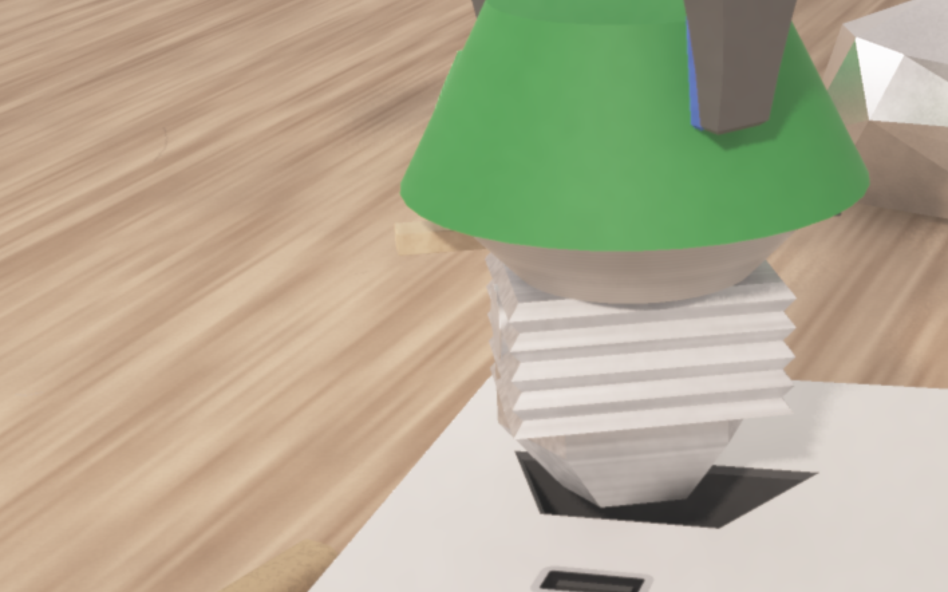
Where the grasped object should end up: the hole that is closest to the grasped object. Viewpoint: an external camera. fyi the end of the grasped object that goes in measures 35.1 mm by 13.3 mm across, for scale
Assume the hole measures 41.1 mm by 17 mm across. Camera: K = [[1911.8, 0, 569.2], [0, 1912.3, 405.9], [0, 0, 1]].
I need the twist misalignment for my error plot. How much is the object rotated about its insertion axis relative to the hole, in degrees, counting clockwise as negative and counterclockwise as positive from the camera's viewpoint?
26°
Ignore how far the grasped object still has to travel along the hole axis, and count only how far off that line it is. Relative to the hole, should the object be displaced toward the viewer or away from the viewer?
Away from the viewer
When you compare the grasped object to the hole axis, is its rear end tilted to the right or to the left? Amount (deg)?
right, 2°
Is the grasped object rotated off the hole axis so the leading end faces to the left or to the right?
left
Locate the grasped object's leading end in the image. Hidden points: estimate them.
(638, 491)
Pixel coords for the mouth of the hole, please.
(646, 490)
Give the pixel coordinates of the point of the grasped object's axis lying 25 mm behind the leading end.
(635, 314)
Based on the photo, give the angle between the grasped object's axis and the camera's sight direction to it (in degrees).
64°
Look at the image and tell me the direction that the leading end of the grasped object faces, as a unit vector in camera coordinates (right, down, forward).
[0.03, 0.92, 0.40]
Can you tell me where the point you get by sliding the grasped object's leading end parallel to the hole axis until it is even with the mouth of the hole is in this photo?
(639, 506)
